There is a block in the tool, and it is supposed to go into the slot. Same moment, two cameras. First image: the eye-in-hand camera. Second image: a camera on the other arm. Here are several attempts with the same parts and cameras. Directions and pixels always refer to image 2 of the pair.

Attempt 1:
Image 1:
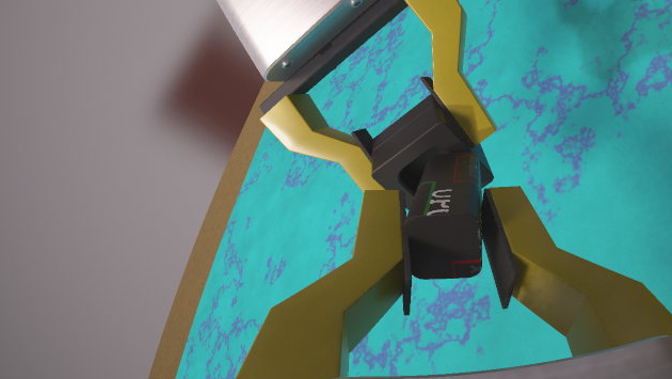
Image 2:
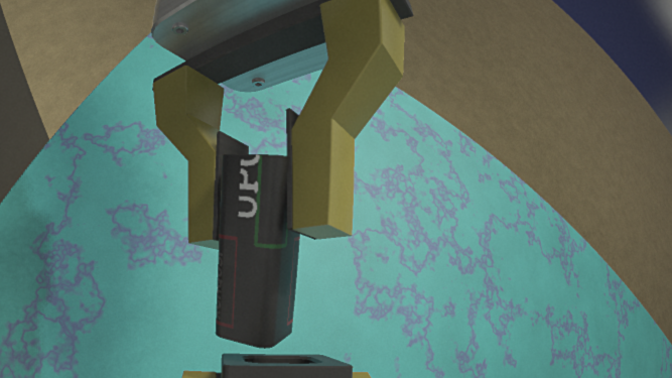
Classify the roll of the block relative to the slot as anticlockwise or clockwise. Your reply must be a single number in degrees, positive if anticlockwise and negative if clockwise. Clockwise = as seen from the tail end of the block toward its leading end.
-32
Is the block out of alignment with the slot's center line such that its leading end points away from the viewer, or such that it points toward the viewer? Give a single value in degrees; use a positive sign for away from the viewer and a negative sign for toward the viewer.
+19
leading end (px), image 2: (254, 333)

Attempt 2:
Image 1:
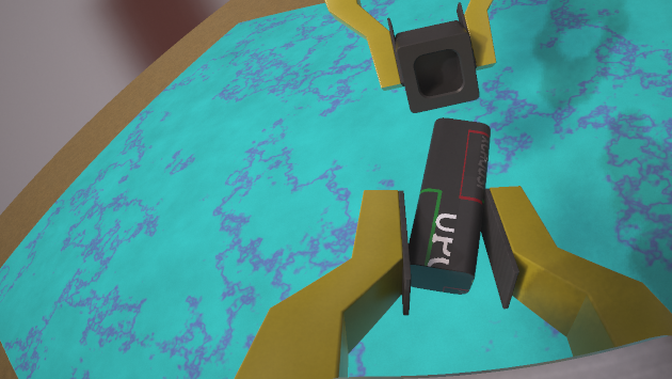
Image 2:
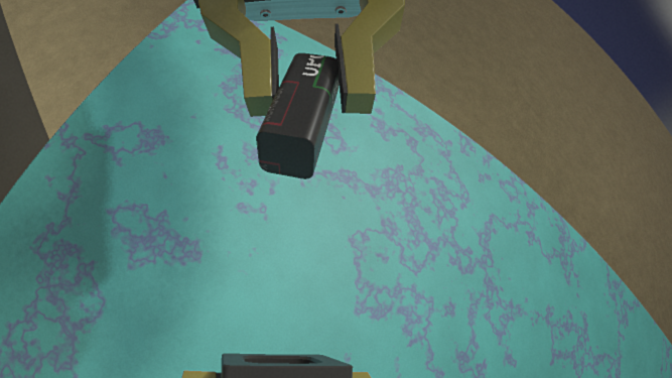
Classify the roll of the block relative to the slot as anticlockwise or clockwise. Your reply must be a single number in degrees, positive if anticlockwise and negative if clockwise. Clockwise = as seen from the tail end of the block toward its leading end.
-13
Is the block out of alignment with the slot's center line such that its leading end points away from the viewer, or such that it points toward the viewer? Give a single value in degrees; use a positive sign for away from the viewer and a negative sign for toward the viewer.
-22
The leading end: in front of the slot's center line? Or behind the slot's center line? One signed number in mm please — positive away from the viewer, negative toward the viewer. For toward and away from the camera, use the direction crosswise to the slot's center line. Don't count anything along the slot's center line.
-0.2
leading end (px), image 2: (285, 156)

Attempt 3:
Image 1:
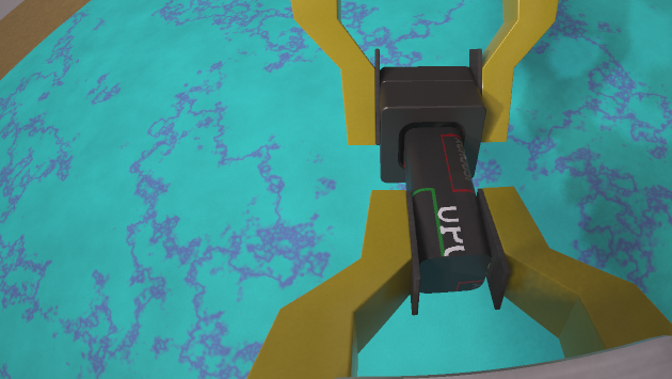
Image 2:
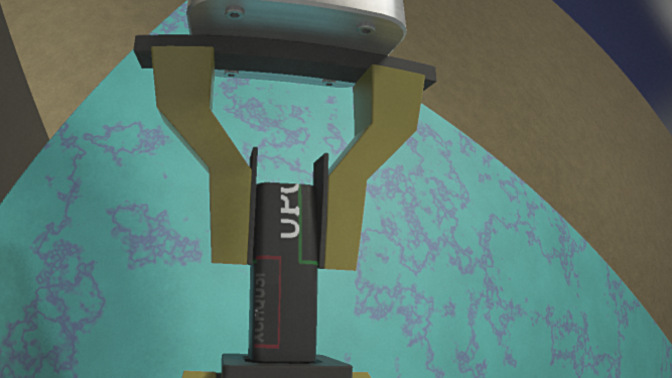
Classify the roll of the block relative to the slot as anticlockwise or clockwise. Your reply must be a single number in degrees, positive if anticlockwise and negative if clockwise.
0
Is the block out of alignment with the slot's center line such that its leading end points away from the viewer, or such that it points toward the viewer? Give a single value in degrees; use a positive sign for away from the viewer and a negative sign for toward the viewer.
0
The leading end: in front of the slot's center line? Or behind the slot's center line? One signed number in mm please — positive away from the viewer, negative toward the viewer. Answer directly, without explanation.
+0.1
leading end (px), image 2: (280, 358)
